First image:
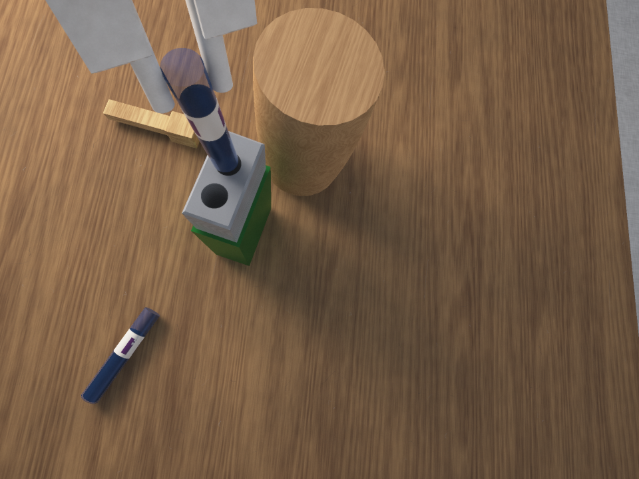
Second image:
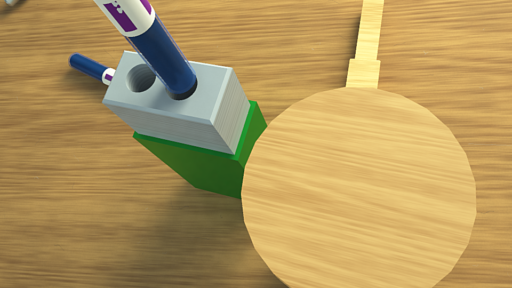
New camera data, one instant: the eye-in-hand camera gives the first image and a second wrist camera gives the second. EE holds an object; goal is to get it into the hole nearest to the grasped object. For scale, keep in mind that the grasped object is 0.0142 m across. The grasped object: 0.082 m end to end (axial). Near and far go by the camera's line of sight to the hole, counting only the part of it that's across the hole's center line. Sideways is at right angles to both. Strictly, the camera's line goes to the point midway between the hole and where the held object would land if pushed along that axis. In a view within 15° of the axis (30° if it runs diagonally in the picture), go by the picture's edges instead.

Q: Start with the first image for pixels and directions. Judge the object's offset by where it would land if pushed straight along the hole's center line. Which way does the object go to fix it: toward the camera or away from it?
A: Toward the camera, 1.0 mm.
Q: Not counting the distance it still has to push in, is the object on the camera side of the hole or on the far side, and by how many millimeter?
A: On the far side, 1.0 mm.
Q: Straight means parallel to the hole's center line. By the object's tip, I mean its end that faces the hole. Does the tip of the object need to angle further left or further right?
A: Further left
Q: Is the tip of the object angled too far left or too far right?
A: Too far right
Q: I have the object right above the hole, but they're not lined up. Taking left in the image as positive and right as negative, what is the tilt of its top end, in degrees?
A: 3°
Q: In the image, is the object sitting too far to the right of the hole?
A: No
